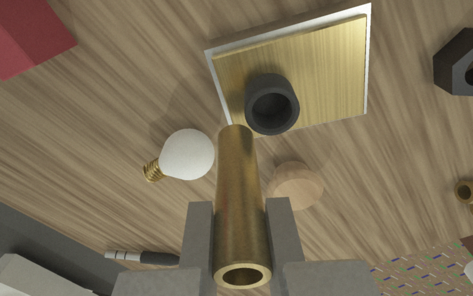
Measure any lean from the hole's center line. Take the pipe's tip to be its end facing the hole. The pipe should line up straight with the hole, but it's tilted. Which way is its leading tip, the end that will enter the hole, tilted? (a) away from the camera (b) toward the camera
b
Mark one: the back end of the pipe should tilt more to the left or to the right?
left
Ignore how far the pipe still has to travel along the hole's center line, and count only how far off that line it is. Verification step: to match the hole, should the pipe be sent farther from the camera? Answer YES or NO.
NO
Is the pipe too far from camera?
Yes
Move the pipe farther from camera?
No
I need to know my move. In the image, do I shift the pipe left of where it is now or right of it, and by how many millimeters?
Right of it, 15 mm
